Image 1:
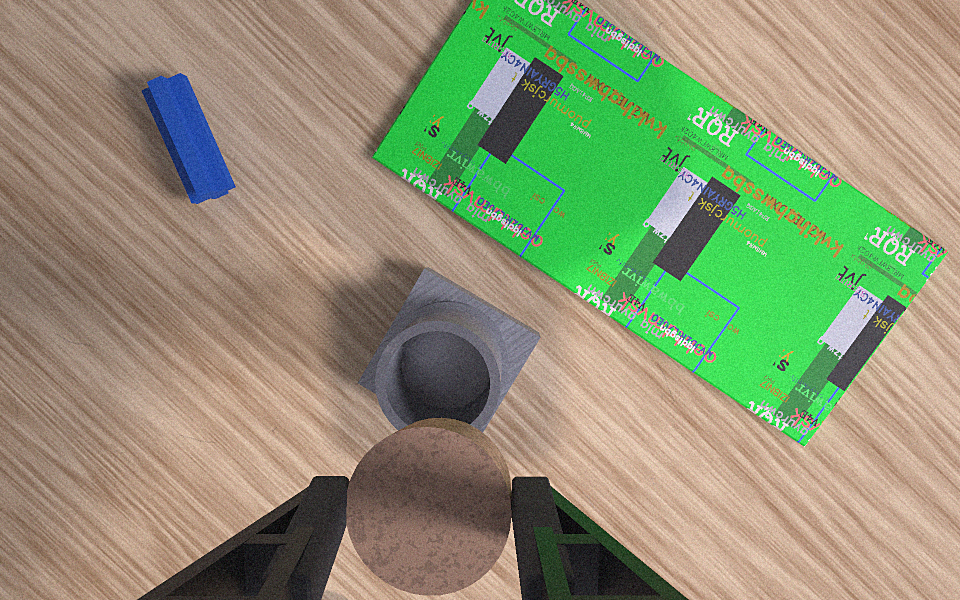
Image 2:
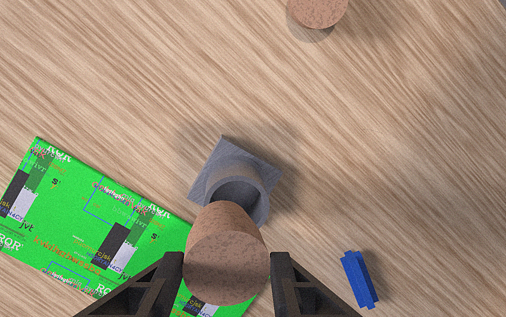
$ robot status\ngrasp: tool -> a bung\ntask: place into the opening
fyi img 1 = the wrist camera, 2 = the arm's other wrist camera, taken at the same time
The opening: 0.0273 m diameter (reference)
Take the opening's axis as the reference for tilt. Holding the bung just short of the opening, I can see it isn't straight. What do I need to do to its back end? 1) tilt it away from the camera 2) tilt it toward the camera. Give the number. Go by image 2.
2
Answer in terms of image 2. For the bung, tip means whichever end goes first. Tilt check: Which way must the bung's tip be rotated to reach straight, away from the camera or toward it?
The tip must be rotated 5.3° away from the camera.
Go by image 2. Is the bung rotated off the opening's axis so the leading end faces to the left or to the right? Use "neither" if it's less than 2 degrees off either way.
left
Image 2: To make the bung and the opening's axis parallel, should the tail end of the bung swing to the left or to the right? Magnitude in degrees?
left, 3.5 degrees
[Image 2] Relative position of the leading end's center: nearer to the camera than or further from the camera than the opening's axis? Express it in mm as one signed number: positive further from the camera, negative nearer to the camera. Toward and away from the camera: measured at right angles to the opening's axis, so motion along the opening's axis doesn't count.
-9.7
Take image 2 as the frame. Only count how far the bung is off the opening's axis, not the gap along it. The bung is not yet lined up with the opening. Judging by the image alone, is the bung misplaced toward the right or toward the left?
Toward the left
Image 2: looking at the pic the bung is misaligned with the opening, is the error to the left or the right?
to the left
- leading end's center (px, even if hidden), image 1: (451, 470)
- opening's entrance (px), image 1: (437, 383)
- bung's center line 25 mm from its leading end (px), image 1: (430, 505)
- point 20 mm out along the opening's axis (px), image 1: (429, 401)
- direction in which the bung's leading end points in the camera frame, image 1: [0.10, 0.00, 0.99]
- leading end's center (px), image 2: (222, 224)
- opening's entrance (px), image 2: (236, 207)
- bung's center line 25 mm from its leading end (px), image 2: (226, 263)
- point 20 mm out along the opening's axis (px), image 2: (238, 224)
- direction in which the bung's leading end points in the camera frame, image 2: [-0.13, -0.33, 0.93]
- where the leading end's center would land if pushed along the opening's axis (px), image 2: (222, 189)
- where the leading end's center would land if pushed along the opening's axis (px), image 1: (463, 419)
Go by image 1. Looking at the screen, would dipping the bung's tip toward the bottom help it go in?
No
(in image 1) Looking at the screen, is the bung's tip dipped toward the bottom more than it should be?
Yes
